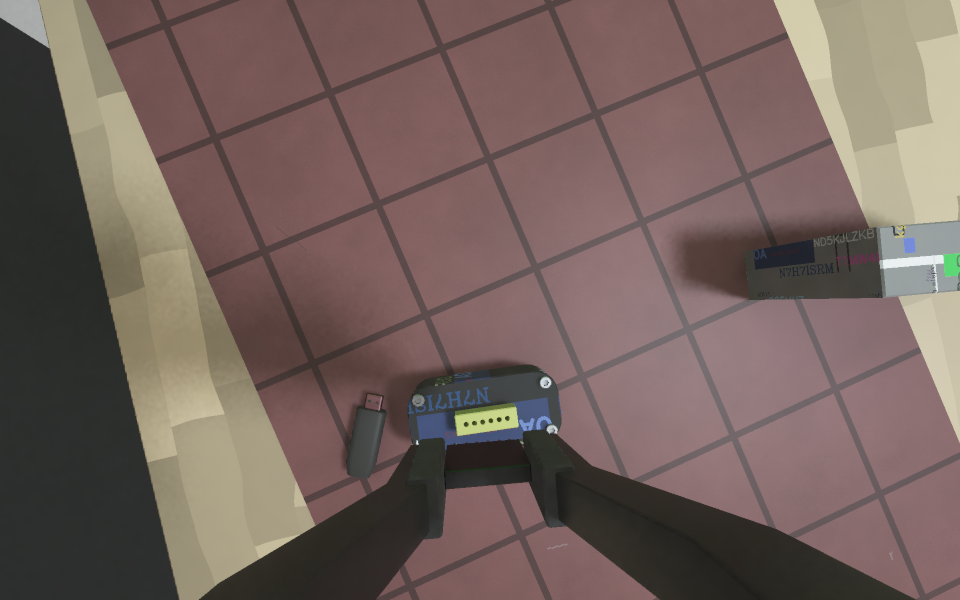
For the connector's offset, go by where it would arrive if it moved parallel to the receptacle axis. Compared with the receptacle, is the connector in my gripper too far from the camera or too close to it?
It's too close to the camera.
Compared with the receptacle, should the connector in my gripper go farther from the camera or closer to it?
It should go farther from the camera.
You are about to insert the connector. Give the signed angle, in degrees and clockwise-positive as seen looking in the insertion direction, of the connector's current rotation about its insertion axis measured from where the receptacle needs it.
+4°
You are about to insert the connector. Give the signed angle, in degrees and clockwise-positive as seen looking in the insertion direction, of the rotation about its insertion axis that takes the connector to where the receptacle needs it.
-4°
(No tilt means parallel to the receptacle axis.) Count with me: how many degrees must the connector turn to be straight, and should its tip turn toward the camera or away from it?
2 degrees, toward the camera.
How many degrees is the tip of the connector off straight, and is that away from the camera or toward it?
2°, away from the camera
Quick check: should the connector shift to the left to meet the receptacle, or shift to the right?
It should shift to the right.
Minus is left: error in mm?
-3.0 mm
